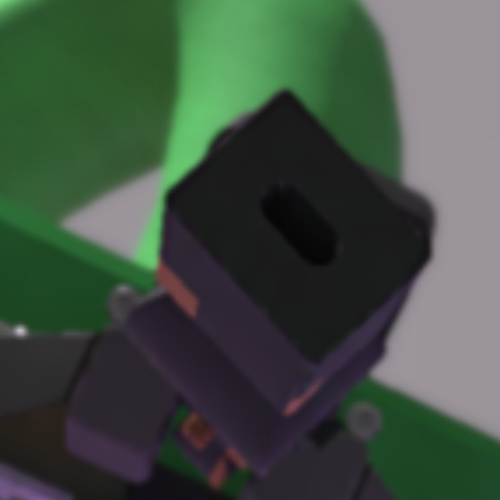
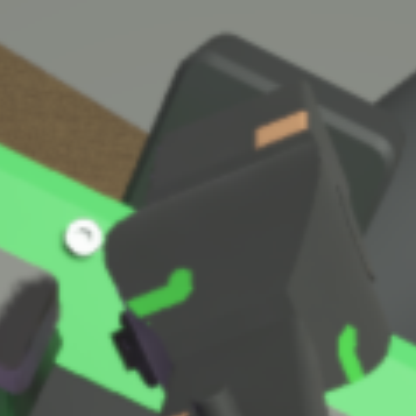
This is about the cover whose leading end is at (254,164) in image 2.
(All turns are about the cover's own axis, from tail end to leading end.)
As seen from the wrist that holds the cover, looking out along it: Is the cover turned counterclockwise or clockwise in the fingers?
counterclockwise
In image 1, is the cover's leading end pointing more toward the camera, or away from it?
toward
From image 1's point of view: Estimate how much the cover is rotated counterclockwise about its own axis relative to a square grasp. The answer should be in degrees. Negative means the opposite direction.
-22
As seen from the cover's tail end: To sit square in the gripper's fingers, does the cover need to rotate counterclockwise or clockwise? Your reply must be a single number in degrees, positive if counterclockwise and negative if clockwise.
-22
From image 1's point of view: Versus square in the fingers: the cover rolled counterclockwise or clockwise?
clockwise
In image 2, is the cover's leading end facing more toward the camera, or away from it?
away
